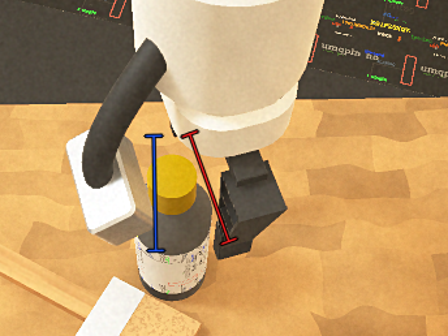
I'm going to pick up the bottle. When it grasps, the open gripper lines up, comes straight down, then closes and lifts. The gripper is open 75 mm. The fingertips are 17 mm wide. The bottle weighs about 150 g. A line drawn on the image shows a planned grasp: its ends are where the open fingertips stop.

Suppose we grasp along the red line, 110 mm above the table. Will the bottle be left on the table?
Yes
